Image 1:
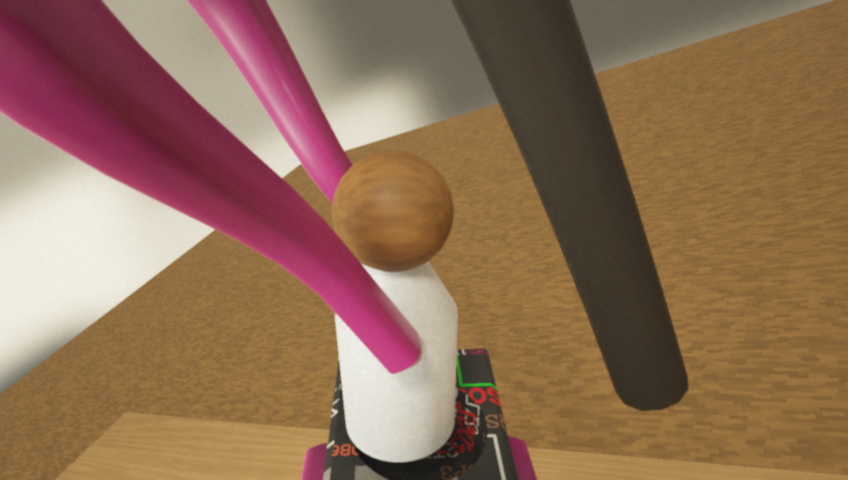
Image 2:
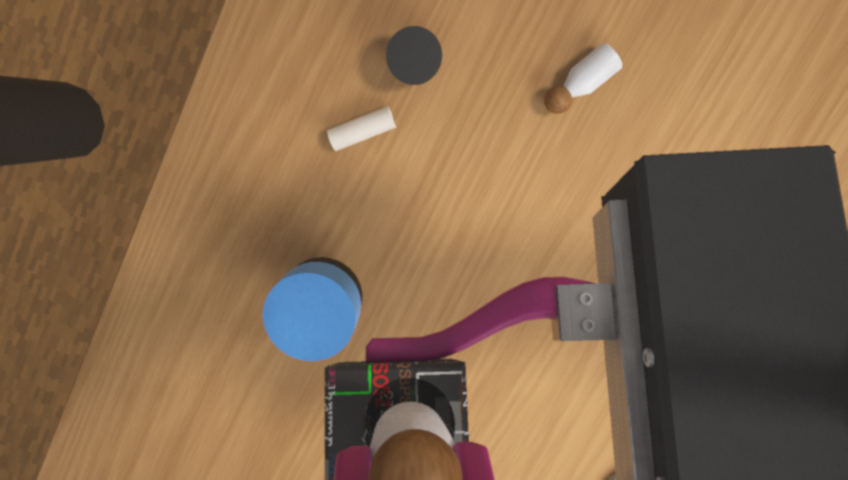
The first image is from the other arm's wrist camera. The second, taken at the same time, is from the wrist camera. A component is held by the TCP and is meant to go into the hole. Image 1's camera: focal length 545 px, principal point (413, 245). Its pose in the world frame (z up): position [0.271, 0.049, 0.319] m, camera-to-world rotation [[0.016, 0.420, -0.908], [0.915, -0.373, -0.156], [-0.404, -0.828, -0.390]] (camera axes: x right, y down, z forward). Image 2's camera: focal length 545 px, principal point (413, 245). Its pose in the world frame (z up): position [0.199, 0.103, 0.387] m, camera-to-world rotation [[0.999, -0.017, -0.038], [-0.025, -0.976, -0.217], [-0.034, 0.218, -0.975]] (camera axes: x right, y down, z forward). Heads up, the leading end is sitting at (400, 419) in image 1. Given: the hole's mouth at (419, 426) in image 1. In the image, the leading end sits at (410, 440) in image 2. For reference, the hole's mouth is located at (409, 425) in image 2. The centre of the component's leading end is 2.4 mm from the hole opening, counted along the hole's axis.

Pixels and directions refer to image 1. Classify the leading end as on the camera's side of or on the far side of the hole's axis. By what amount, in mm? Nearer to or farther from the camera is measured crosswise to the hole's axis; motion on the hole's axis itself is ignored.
0.2 mm to the camera's side
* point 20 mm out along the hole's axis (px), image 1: (418, 344)
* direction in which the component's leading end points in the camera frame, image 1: [0.01, 0.88, 0.48]
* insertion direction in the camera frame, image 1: [0.01, 0.88, 0.48]
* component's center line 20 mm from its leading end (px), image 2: (412, 454)
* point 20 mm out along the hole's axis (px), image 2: (410, 436)
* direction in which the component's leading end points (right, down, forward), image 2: [-0.03, 0.18, 0.98]
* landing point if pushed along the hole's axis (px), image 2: (410, 438)
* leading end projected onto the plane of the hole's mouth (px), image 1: (400, 428)
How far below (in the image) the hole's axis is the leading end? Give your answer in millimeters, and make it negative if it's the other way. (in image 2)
3.6
